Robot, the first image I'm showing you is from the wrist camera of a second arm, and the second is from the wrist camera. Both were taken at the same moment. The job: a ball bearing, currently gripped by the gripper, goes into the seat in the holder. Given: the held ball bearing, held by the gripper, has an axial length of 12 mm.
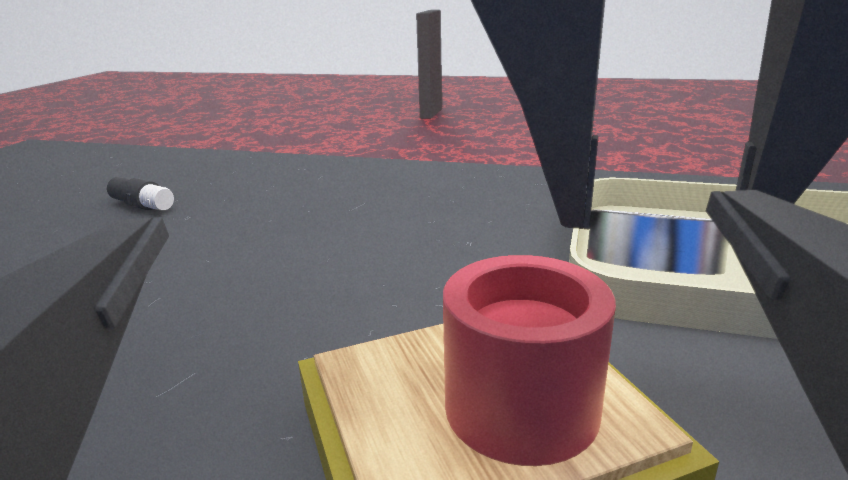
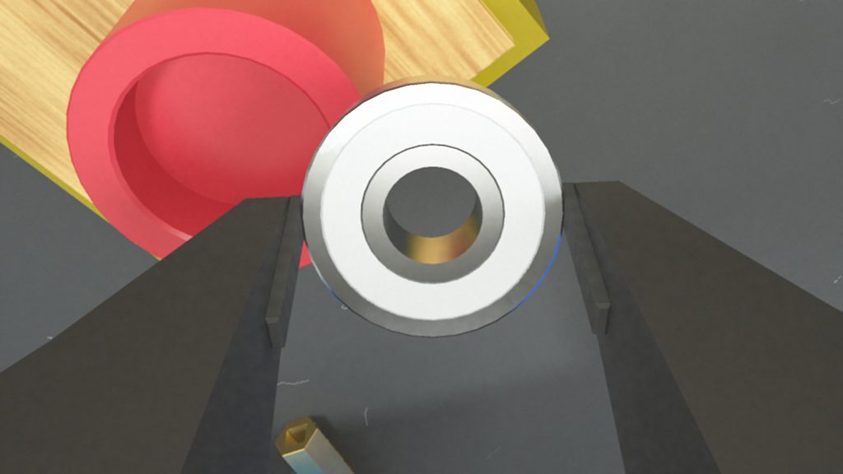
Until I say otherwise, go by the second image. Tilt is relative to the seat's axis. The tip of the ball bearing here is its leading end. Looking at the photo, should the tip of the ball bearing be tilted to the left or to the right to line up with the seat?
To the left.

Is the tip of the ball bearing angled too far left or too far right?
Too far right

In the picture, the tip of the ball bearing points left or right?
right

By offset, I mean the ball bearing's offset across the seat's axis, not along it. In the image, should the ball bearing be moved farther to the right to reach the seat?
No

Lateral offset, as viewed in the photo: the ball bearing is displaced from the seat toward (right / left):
Right

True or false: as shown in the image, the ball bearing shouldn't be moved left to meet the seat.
False

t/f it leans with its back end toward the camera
true

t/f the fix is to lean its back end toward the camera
false

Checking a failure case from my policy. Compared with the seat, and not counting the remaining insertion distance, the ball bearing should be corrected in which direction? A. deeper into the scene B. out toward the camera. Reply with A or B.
A

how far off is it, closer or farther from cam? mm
closer, 7.5 mm

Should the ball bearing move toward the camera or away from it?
away
